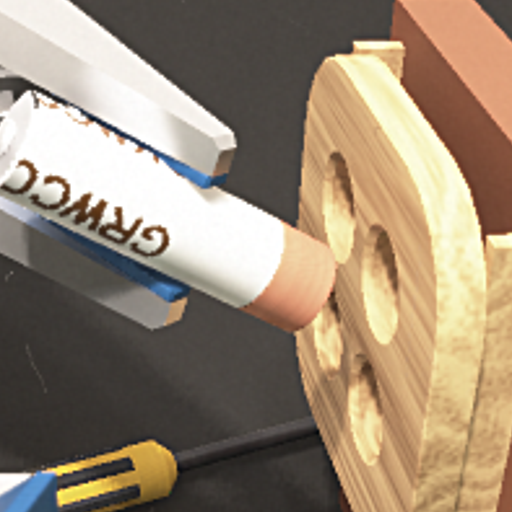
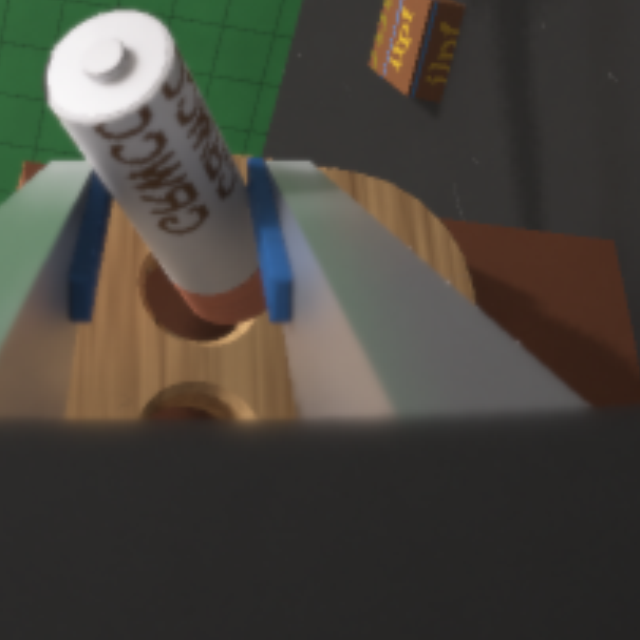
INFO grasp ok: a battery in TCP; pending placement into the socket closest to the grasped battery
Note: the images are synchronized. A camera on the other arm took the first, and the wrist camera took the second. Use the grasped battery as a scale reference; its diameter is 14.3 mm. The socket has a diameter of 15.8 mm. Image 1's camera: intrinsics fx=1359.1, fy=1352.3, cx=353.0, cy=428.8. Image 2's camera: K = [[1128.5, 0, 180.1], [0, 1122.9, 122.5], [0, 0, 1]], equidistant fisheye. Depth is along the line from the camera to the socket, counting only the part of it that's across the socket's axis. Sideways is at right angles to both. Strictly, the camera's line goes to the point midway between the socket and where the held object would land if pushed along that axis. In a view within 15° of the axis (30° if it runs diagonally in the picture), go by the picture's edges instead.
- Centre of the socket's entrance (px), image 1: (379, 284)
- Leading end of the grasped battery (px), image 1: (307, 289)
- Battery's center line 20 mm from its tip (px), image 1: (198, 234)
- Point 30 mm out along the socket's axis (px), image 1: (181, 298)
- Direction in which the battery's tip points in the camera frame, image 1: [0.76, 0.33, 0.55]
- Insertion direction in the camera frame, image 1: [0.96, -0.10, 0.27]
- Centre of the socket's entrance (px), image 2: (199, 288)
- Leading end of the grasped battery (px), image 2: (234, 278)
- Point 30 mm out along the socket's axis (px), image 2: (265, 183)
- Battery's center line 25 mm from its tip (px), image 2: (179, 187)
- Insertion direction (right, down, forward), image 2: [-0.26, 0.55, 0.79]
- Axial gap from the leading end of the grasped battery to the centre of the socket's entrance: 10 mm
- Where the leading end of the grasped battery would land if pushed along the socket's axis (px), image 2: (213, 309)
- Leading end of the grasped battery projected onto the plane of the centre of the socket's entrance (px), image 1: (372, 284)

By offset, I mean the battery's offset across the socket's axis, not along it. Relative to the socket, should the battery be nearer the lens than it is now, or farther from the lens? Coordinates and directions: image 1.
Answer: Nearer

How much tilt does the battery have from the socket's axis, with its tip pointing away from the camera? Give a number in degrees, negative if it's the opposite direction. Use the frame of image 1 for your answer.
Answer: 19

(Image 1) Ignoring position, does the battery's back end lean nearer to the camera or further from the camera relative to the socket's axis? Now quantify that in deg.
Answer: 19 degrees nearer

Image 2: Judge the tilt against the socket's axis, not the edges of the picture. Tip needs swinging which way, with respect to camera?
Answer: Toward the camera.

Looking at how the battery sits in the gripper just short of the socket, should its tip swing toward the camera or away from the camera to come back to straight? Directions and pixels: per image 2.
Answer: Its tip should swing 17° toward the camera.
